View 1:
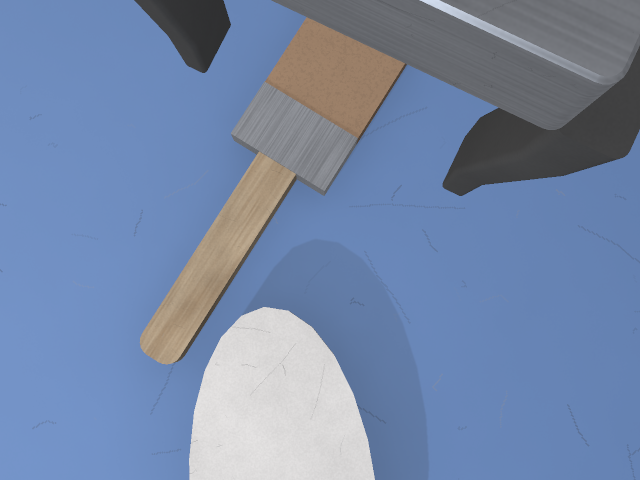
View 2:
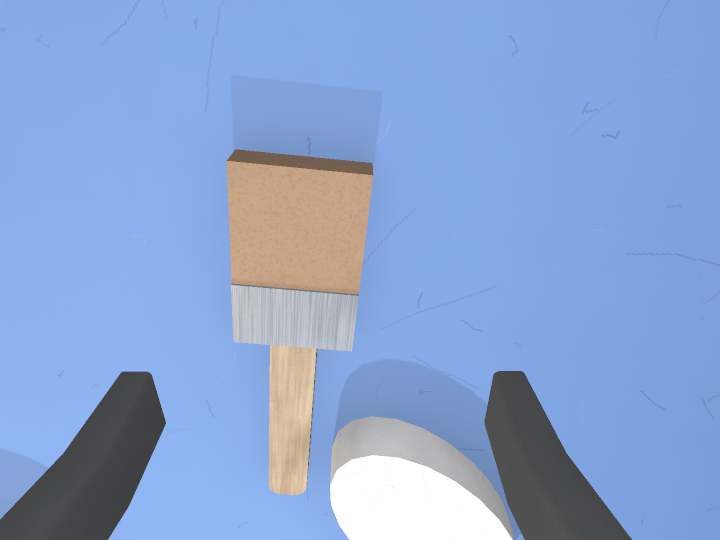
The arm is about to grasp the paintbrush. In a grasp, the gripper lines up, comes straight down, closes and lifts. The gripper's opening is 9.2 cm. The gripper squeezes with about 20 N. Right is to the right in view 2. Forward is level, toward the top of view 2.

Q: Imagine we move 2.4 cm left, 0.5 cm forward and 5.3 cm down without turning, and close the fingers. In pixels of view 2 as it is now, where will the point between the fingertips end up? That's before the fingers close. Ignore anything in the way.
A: [266, 282]

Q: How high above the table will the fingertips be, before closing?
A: 0.6 cm

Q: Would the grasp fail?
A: No.
